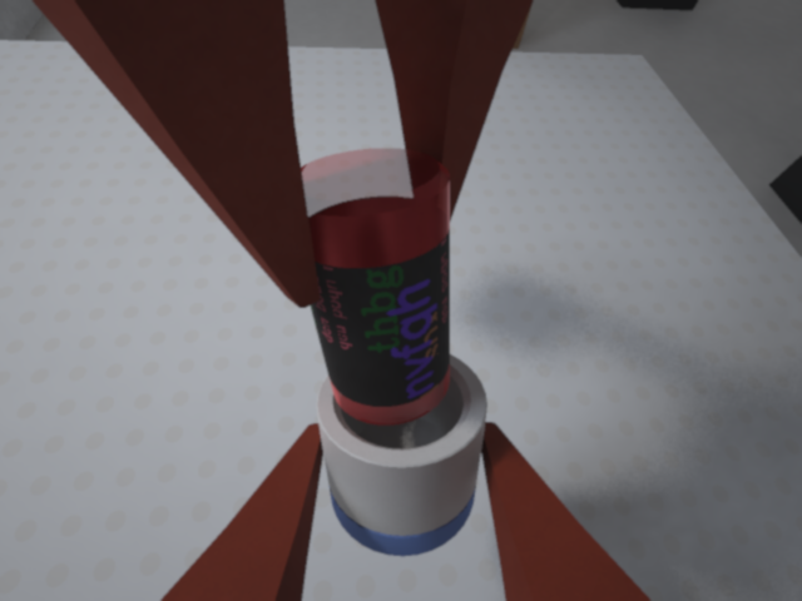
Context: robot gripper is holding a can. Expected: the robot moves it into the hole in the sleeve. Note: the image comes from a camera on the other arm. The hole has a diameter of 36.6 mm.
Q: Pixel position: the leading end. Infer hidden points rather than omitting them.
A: [391, 380]
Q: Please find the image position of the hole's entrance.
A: [401, 393]
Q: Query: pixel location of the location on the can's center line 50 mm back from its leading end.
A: [372, 229]
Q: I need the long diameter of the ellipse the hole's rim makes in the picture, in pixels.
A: 124 px
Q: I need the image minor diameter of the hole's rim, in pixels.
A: 89 px
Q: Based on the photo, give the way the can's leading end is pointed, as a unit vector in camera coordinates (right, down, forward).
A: [0.07, 0.80, 0.60]
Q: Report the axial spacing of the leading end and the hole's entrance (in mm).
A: 2.4 mm
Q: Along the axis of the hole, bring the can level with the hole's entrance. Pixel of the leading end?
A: [391, 386]
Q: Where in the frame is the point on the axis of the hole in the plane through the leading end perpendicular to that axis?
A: [401, 387]
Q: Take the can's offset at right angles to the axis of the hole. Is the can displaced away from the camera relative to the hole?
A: Yes
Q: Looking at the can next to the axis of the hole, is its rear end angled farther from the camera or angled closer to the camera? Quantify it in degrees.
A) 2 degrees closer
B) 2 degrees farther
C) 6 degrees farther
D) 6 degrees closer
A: D
